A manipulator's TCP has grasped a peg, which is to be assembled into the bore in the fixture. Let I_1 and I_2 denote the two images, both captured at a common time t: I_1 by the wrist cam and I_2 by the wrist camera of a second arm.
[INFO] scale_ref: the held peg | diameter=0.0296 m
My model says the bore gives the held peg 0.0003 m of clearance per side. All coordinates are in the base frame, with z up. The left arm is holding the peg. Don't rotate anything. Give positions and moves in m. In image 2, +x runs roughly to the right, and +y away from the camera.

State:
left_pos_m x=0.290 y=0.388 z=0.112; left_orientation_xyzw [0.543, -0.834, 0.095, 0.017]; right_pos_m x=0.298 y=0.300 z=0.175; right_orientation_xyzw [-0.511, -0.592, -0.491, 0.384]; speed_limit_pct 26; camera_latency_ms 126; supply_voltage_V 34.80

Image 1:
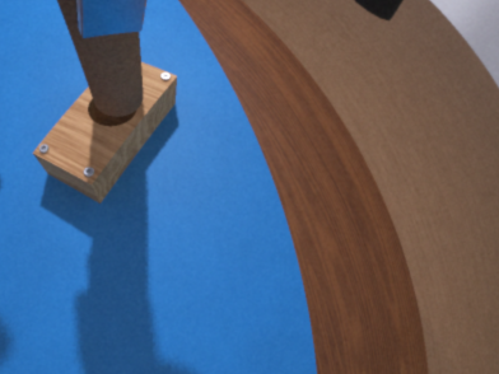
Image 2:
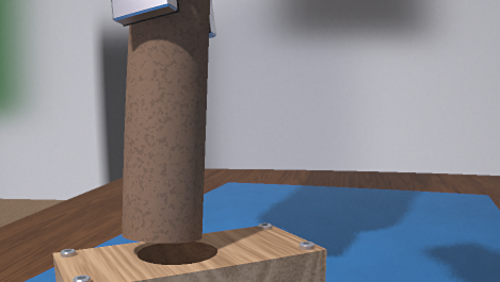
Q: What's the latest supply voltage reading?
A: 34.80 V
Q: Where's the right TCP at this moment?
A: x=0.298 y=0.300 z=0.175
